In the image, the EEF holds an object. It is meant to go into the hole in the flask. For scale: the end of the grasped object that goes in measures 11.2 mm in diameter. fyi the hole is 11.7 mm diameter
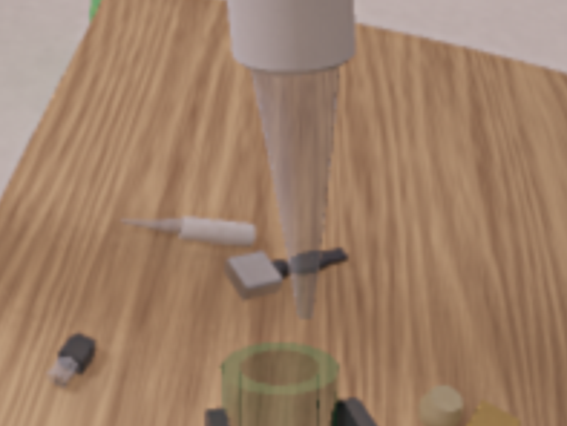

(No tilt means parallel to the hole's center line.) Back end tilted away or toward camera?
toward
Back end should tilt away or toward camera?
away
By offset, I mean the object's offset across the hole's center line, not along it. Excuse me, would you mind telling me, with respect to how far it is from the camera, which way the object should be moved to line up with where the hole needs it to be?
Nearer the camera
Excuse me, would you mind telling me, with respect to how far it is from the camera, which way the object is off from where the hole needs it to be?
Too far from the camera
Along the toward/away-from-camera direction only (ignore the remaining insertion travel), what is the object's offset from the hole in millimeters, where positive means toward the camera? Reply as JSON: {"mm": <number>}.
{"mm": -3}
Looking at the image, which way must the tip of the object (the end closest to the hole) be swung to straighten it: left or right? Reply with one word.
left
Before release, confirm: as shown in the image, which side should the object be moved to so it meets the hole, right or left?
Left
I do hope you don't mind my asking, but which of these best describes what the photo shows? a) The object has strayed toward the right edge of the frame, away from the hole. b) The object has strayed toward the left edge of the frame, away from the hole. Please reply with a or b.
a
